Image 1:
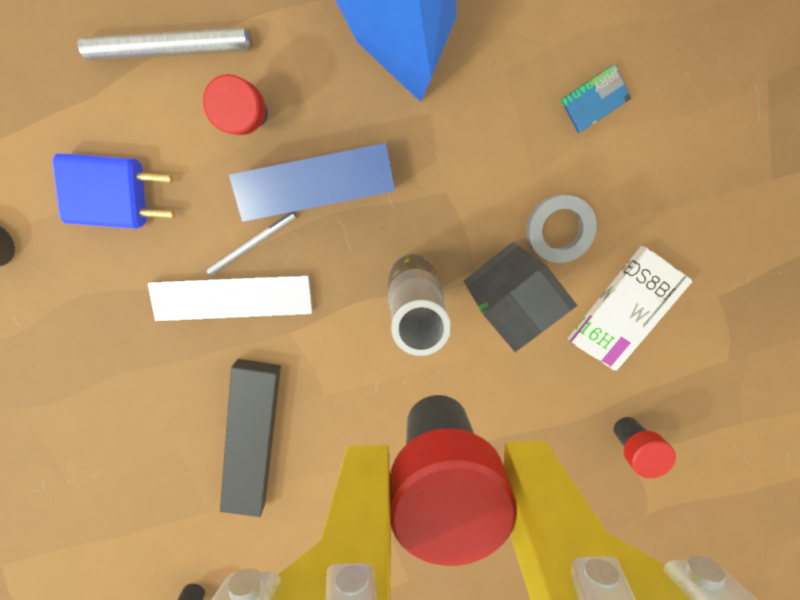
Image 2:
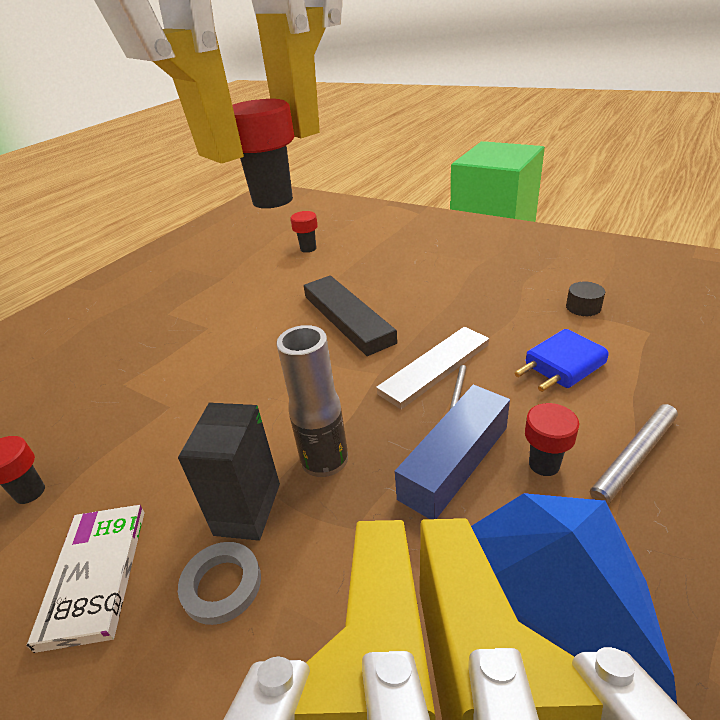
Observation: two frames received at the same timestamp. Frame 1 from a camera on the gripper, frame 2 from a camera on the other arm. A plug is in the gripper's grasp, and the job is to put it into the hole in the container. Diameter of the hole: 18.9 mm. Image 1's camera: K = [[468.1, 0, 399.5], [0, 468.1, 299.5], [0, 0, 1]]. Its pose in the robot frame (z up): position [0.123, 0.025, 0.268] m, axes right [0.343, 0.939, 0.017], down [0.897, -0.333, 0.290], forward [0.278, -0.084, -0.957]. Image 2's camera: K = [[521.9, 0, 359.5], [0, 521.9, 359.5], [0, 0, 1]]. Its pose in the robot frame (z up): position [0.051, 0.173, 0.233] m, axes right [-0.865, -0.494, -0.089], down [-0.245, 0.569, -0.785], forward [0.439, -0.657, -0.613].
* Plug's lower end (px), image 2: (272, 200)
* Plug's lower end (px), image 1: (437, 422)
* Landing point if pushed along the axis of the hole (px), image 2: (299, 338)
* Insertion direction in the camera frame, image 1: [-0.02, -0.29, 0.96]
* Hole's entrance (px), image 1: (421, 328)
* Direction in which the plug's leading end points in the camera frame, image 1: [-0.02, -0.29, 0.96]
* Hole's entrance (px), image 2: (301, 339)
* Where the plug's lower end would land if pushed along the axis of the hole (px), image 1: (421, 331)
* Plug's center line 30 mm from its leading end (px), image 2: (257, 122)
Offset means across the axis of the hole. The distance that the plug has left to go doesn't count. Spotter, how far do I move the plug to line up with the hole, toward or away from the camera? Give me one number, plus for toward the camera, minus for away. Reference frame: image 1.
+1.1 mm
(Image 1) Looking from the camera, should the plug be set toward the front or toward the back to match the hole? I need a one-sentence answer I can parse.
It should be set toward the front.
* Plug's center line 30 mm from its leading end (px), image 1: (450, 499)
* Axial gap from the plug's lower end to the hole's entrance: 69.5 mm
